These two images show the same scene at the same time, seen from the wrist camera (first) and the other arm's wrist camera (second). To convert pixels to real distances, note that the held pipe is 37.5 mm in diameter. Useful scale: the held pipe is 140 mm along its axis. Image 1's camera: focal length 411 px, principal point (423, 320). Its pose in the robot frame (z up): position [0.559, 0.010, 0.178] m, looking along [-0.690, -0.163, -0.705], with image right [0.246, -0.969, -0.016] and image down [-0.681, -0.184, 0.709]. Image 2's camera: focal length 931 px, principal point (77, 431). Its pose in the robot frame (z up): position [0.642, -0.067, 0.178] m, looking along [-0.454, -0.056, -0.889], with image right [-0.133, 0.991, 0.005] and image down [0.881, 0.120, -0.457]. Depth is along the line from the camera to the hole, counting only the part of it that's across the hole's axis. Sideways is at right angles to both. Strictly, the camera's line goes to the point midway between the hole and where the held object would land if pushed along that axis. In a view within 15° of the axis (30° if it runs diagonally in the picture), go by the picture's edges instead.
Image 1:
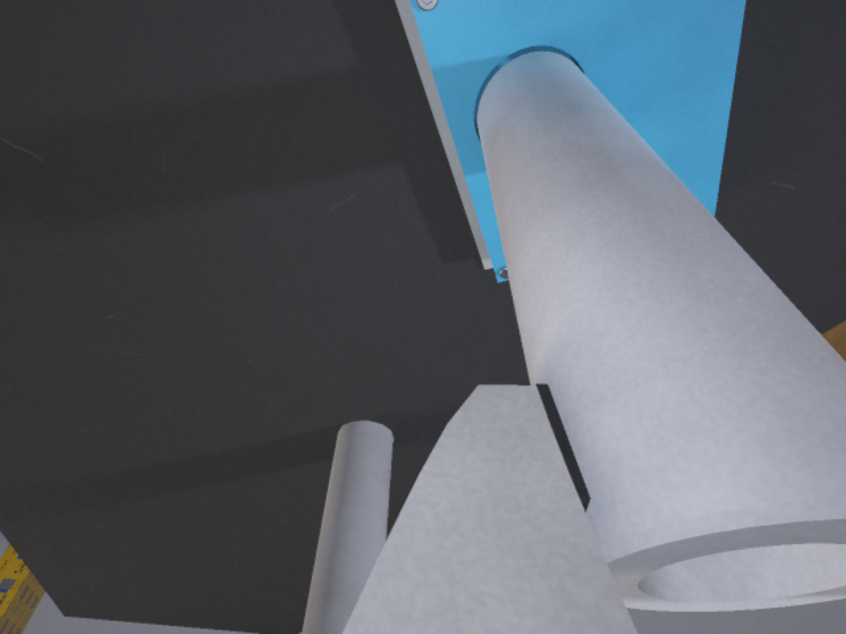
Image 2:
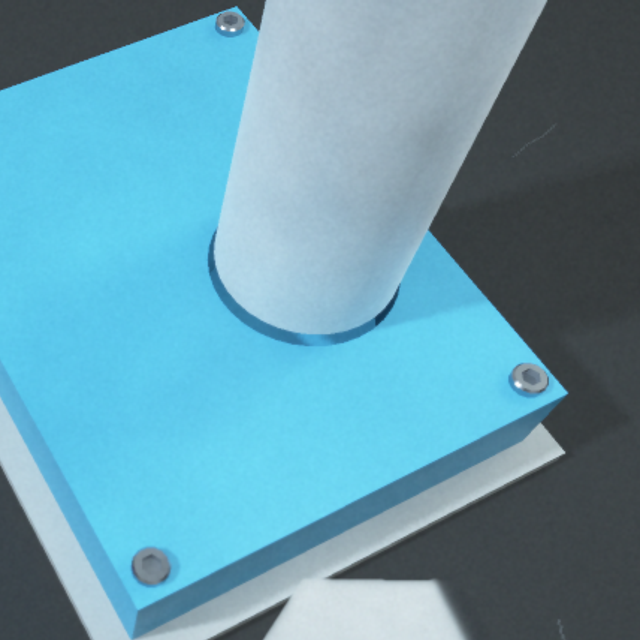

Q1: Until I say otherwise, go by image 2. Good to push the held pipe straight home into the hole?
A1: Yes. It's lined up and straight, so guide it straight in.
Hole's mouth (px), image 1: (530, 111)
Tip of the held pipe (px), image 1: (531, 114)
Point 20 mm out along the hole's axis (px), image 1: (540, 133)
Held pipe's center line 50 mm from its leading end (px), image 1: (564, 182)
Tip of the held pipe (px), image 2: (306, 256)
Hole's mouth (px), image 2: (303, 264)
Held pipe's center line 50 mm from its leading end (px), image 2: (378, 54)
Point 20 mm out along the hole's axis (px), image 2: (327, 198)
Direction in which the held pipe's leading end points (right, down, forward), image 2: [-0.01, 0.46, 0.89]
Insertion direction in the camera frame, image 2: [-0.01, 0.46, 0.89]
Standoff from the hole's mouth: 3 mm
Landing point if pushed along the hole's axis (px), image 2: (303, 264)
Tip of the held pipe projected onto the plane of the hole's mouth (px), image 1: (530, 111)
